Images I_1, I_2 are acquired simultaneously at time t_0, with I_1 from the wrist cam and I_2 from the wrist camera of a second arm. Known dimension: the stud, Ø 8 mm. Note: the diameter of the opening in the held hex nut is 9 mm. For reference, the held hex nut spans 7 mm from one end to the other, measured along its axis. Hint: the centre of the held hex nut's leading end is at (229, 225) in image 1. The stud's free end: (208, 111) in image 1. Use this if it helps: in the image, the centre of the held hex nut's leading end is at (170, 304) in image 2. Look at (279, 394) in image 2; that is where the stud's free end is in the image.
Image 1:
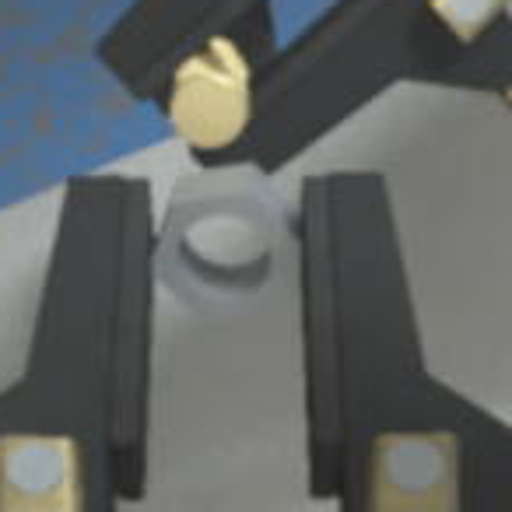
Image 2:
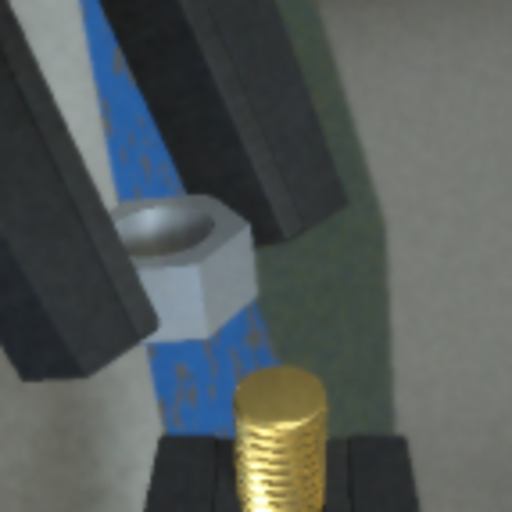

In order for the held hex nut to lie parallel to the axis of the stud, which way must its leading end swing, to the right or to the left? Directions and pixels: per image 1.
Left

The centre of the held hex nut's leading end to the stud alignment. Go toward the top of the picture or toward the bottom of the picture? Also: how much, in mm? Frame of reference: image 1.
Up, 10.4 mm

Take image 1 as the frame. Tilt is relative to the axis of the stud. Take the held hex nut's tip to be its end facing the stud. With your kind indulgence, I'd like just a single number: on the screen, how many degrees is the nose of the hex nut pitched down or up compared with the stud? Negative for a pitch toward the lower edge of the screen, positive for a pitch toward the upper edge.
+9°

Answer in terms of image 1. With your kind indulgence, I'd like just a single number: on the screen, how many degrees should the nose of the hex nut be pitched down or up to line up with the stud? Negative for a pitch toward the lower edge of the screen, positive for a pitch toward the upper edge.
-9°

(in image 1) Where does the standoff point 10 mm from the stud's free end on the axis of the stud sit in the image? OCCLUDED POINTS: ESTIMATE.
(205, 134)

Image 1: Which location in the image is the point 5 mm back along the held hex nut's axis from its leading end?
(225, 249)

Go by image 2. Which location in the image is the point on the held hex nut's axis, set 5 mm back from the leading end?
(162, 250)

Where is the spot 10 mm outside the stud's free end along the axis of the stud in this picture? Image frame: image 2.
(278, 297)

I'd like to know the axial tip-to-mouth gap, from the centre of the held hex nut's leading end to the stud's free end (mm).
5.2 mm

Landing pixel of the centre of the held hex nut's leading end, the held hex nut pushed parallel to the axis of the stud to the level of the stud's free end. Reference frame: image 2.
(173, 352)

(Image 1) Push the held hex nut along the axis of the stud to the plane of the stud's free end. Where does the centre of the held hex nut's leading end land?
(229, 210)

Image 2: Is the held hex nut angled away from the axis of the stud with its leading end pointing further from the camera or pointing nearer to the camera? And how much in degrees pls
Nearer, 9°

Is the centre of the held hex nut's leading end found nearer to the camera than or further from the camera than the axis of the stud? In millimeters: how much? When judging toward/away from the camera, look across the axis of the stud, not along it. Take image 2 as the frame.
Further, 6.0 mm

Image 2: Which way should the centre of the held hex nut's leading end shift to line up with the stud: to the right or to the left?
Right
